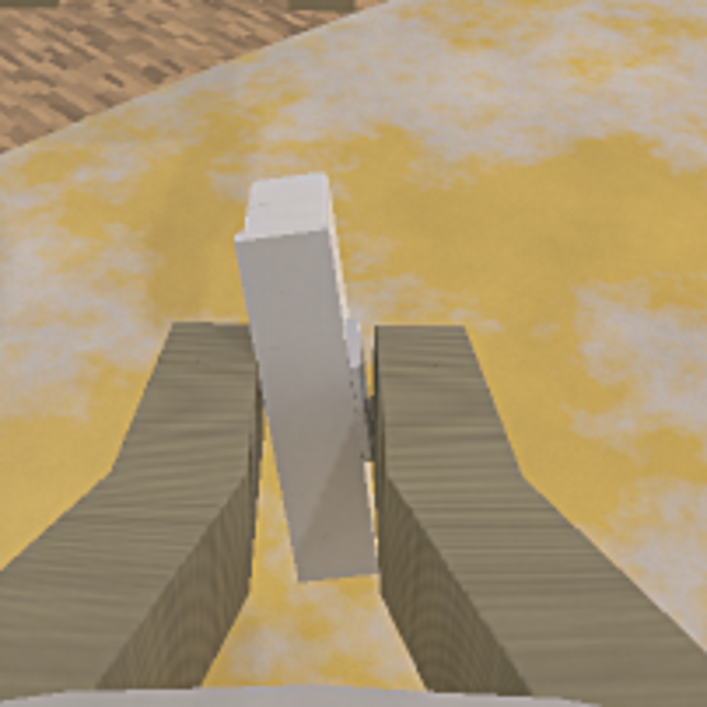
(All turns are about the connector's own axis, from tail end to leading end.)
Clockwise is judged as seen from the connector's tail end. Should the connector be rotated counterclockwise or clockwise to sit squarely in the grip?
clockwise

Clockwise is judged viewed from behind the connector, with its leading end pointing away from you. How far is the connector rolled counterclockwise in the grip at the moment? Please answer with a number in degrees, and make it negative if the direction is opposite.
8.8

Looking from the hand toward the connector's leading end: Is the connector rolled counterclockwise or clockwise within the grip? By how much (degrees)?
counterclockwise, 8.8°
